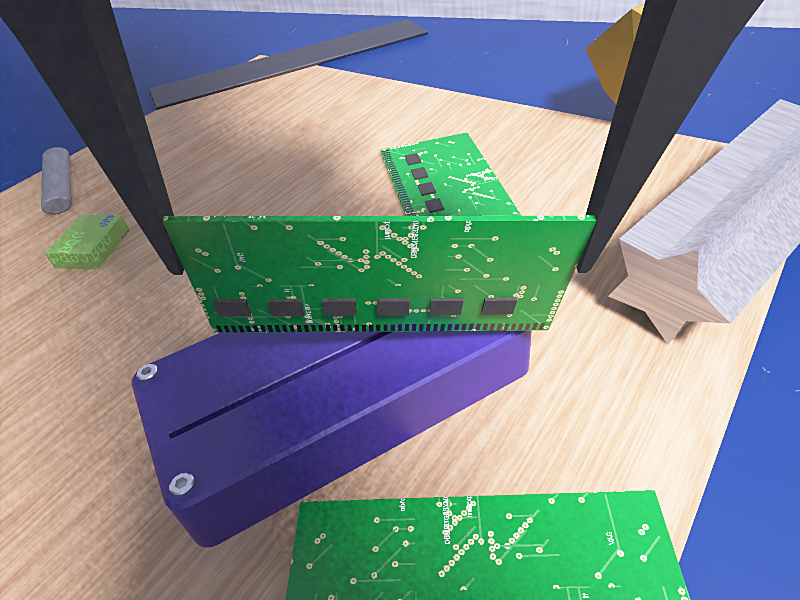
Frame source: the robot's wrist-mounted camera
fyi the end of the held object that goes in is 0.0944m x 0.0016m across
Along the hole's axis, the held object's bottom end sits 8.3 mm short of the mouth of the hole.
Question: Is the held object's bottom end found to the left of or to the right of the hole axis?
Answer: Right
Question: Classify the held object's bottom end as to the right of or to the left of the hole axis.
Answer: Right
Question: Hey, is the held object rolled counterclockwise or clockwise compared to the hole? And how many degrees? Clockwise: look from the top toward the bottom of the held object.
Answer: 29 deg clockwise
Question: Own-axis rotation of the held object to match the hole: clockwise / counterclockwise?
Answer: Counterclockwise
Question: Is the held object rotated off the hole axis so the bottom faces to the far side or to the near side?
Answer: Far side
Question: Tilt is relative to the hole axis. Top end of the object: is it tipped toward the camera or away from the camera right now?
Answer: toward
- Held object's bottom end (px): (382, 329)
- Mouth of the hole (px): (328, 359)
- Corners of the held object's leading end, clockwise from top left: (223, 328), (539, 325), (539, 330), (222, 333)
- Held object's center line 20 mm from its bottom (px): (382, 288)
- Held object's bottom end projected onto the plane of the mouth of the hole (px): (386, 348)
